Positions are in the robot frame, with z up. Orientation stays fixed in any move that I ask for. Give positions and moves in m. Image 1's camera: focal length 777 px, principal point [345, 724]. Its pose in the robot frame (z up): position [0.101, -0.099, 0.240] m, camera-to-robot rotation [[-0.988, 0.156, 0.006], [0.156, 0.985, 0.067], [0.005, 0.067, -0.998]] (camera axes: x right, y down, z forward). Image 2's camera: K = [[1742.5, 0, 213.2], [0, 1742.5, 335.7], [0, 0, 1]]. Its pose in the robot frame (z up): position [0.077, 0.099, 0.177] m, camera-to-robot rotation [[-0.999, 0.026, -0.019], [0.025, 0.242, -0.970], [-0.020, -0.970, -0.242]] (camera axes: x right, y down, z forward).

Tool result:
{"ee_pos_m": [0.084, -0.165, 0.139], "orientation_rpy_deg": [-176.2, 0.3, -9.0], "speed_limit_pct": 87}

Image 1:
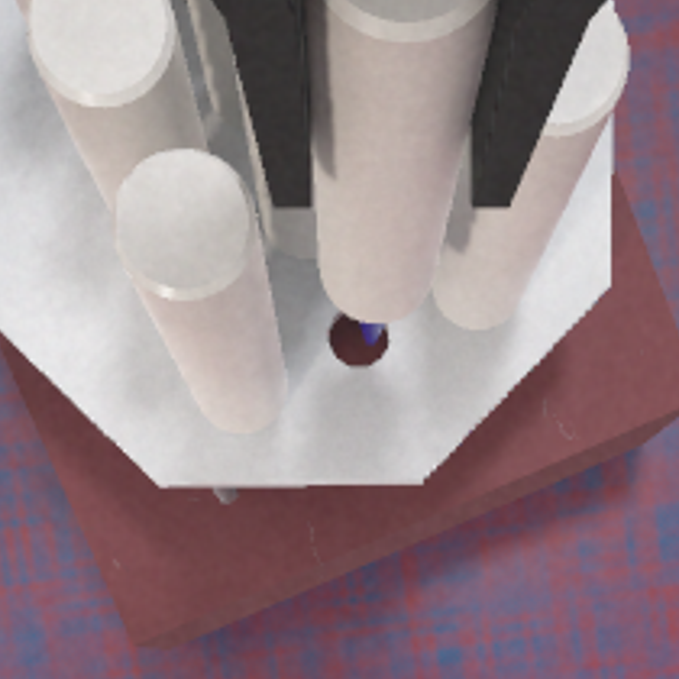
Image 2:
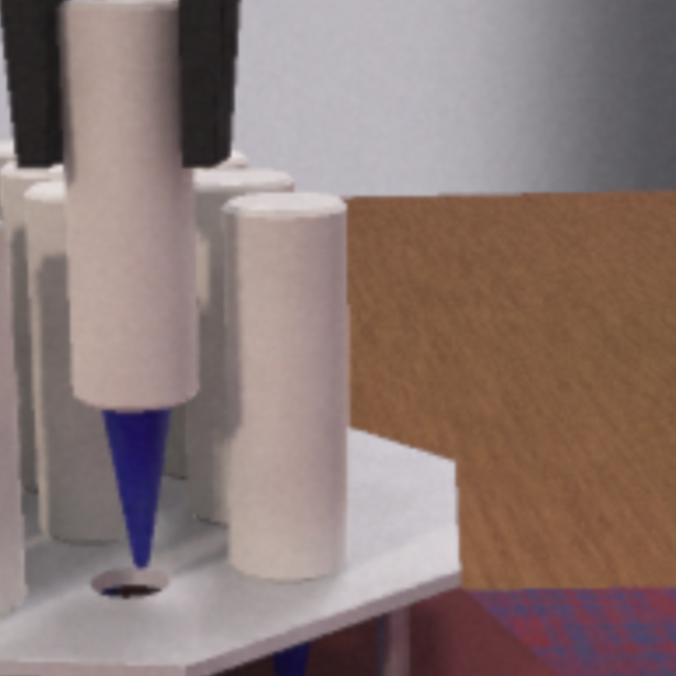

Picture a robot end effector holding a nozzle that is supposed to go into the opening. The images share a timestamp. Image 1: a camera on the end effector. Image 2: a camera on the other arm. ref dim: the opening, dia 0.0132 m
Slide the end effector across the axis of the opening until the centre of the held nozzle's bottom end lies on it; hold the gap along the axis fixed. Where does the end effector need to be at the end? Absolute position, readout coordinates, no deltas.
[0.086, -0.168, 0.139]
